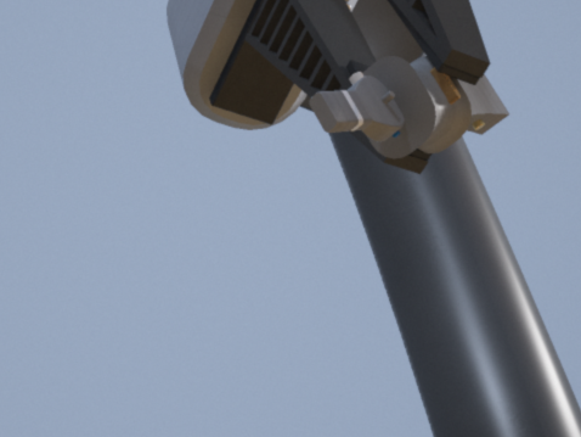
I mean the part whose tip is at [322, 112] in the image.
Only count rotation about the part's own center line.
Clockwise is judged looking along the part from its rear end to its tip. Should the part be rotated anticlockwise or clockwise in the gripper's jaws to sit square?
Clockwise
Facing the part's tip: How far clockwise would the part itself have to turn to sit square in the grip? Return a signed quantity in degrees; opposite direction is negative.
-21
